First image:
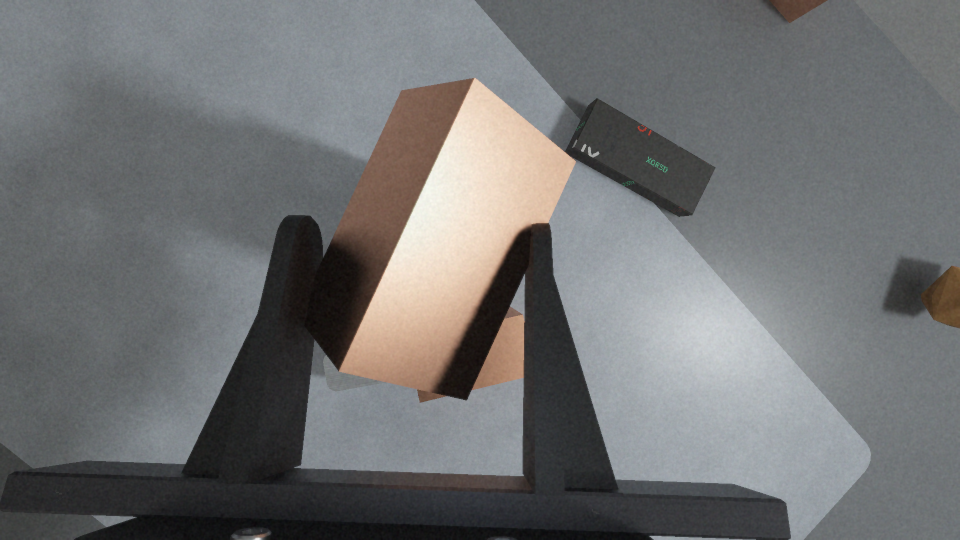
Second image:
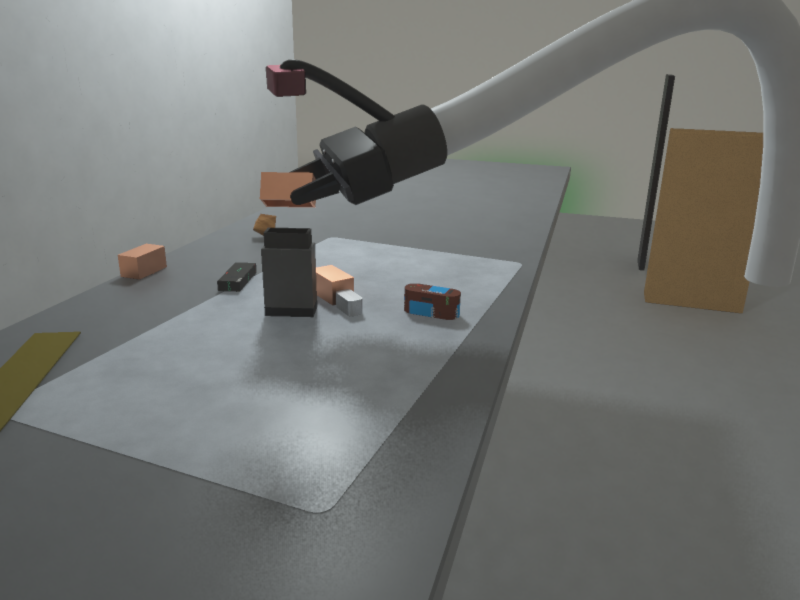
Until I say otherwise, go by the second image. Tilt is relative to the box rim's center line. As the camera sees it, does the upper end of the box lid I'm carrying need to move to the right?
No
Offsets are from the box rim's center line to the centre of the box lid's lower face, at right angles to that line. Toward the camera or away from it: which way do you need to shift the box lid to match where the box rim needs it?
Toward
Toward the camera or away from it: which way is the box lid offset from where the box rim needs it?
Away
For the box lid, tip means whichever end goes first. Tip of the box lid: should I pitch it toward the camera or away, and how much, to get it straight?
Away, 29°
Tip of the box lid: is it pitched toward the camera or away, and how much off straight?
Toward, 29°
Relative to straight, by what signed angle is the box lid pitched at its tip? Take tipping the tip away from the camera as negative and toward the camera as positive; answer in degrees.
+29°
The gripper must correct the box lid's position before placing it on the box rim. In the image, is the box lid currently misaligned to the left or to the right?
To the right
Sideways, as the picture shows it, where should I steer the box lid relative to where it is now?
Further left
